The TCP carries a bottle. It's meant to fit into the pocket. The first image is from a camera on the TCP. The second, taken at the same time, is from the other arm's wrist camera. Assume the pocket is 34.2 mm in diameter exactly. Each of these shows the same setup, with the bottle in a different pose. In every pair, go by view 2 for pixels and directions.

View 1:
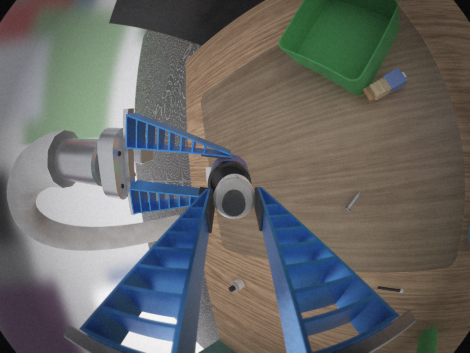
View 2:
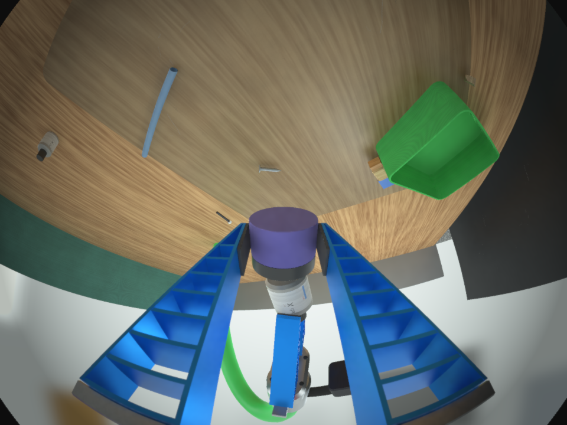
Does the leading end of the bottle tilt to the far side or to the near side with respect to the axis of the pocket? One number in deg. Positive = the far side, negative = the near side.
+4

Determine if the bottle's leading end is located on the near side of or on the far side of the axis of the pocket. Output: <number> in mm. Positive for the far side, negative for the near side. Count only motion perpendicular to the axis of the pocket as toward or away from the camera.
+4.2

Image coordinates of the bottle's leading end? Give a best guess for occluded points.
(284, 274)

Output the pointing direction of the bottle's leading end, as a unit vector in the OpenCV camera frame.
[-0.25, -0.93, -0.26]

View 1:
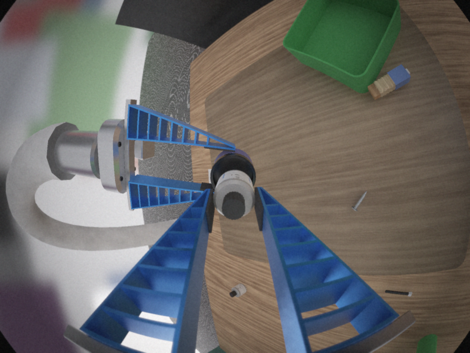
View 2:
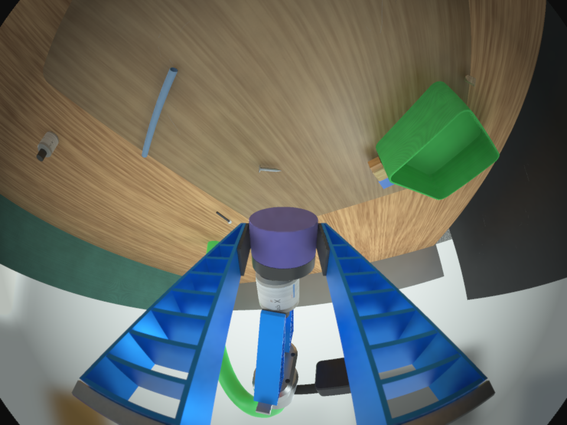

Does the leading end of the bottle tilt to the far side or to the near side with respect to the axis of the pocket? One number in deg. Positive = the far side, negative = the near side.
+2

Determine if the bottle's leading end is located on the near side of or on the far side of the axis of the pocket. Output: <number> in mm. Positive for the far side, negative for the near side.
+2.3

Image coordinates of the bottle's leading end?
(276, 269)

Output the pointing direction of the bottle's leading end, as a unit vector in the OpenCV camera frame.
[-0.04, -0.95, -0.31]

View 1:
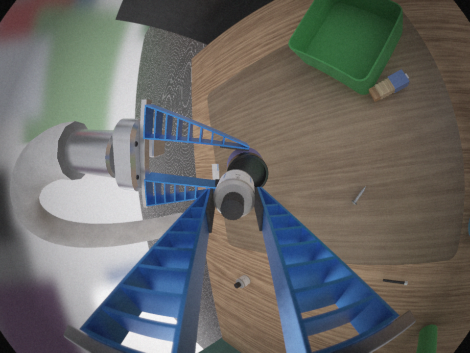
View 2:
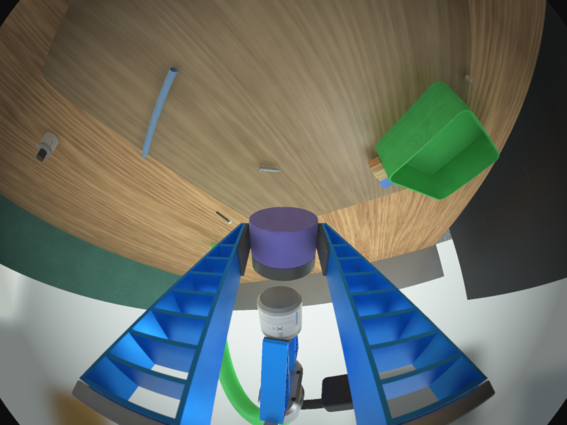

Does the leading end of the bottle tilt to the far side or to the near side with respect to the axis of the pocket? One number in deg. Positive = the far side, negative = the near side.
+6

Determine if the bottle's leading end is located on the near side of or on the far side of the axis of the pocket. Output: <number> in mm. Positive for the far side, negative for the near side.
-10.6

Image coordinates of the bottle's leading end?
(279, 296)

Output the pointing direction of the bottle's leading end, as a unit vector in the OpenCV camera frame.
[-0.05, -0.97, -0.23]

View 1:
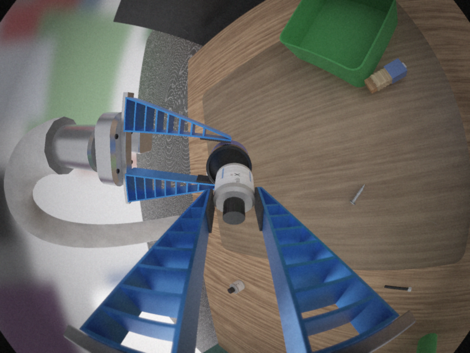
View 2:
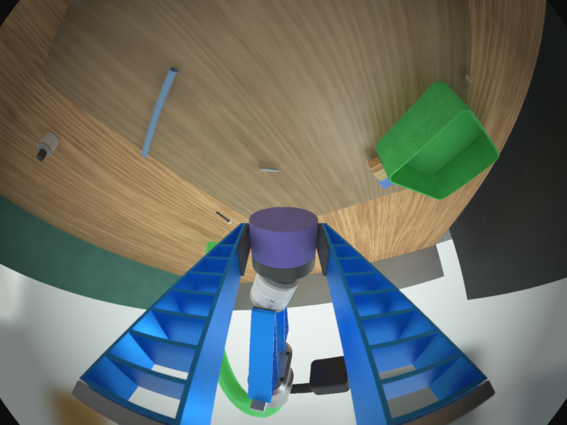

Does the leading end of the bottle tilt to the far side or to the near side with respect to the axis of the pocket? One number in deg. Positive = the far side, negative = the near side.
-2

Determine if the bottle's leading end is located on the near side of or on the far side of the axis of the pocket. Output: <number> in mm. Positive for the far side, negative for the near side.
+5.0

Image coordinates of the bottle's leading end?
(280, 271)

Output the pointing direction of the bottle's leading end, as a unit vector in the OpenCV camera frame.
[0.33, -0.88, -0.35]

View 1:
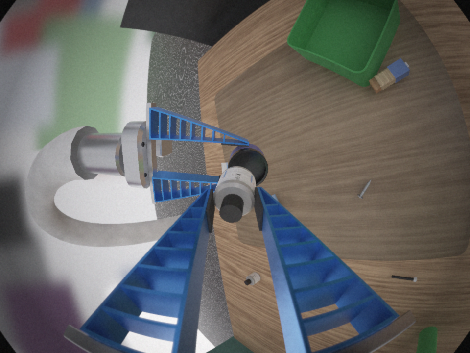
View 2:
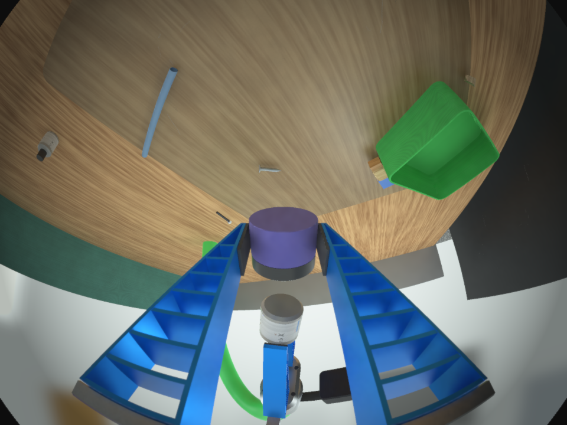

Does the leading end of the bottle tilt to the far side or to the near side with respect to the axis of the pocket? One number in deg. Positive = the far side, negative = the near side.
+4

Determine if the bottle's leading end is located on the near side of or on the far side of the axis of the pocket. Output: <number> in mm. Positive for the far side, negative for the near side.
-9.0

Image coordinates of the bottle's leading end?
(282, 304)

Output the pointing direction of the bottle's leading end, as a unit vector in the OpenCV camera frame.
[0.11, -0.96, -0.27]
